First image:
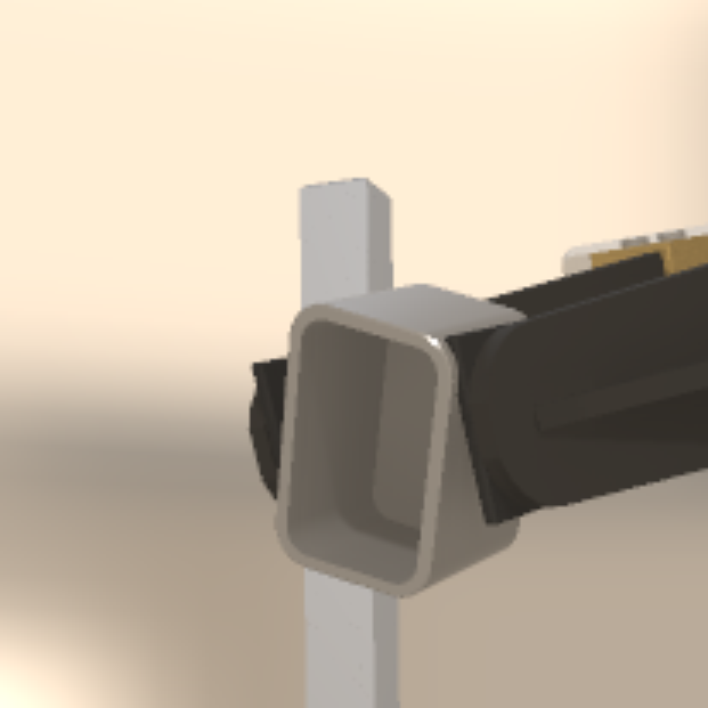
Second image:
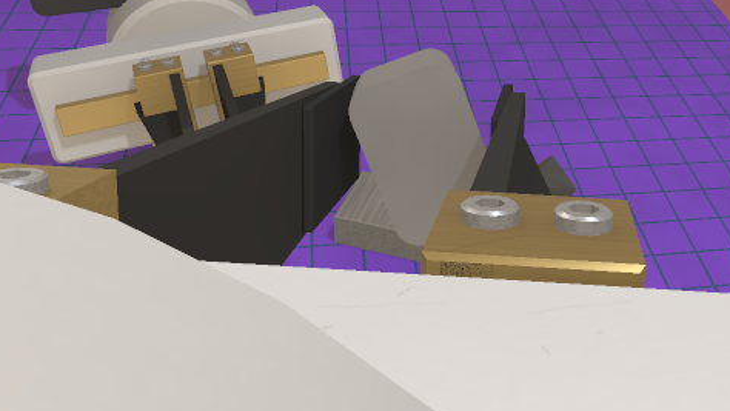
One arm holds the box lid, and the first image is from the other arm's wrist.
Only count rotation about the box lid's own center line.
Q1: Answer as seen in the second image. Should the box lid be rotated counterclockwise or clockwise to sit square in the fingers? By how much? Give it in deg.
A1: 22 deg clockwise
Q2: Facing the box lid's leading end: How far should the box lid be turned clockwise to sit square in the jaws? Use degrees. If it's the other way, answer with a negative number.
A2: -22
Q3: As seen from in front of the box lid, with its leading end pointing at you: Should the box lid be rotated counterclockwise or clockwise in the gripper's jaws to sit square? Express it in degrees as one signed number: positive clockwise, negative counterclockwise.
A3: -22
